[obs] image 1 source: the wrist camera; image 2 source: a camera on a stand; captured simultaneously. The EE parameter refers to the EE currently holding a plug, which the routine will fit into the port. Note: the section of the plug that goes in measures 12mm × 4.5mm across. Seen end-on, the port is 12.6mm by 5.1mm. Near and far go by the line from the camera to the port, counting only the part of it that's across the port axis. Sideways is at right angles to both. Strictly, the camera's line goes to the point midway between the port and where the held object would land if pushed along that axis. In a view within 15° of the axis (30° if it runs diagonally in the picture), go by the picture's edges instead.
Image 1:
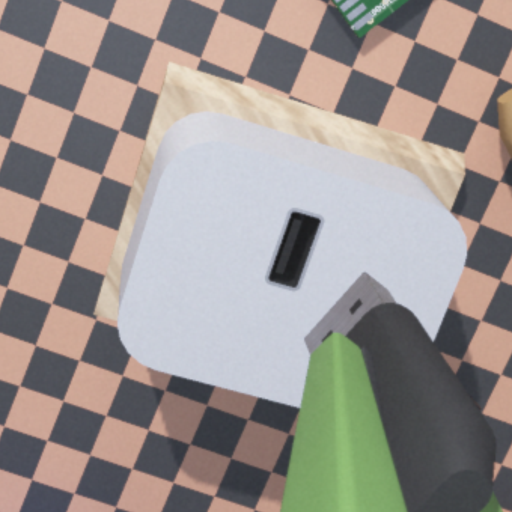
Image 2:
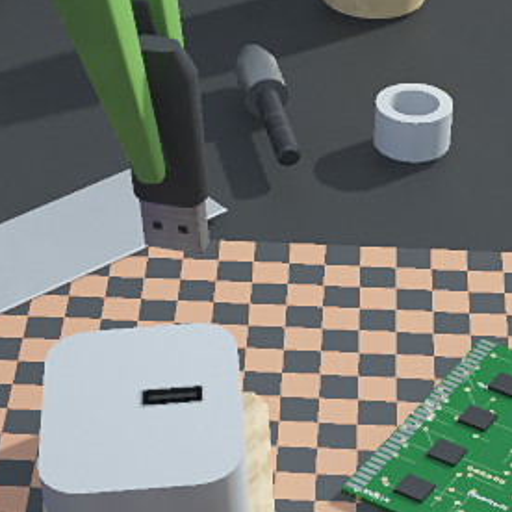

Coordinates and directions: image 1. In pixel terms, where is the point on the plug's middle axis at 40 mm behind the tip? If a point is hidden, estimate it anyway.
(430, 479)
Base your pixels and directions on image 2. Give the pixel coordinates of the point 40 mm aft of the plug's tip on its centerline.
(157, 69)
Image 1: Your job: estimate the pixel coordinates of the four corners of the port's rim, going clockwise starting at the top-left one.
(292, 210), (321, 218), (296, 288), (267, 280)
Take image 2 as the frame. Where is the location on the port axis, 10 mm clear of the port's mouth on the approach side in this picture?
(167, 357)
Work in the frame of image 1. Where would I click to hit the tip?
(345, 314)
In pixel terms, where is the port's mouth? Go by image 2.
(171, 395)
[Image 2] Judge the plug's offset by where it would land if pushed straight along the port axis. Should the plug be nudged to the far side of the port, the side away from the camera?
Yes
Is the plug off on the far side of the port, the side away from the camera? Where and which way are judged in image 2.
No
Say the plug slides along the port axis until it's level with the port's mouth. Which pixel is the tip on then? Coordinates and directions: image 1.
(305, 224)
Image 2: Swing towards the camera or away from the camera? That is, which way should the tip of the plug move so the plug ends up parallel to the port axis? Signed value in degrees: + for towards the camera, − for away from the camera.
2
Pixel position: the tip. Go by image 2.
(177, 244)
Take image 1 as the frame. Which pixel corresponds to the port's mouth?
(294, 249)
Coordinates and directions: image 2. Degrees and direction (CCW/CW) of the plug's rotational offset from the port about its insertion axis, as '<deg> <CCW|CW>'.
22 CW
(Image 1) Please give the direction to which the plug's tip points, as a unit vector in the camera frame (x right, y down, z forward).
[-0.10, -0.34, 0.94]
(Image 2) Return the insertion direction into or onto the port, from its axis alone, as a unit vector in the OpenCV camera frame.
[0.08, 0.79, 0.61]
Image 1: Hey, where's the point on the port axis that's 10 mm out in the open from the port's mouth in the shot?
(302, 271)
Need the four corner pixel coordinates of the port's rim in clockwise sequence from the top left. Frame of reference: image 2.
(141, 390), (202, 385), (202, 401), (141, 406)
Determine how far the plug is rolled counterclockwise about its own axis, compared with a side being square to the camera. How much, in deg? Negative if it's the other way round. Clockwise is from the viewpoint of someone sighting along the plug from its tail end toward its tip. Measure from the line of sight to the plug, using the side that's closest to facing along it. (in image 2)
-25
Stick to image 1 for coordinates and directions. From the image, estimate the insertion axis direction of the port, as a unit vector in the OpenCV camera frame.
[-0.07, -0.33, 0.94]
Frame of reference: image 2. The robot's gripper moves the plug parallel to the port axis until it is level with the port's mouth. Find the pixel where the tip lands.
(194, 395)
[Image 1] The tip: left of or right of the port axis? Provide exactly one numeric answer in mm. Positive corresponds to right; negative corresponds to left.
3.3
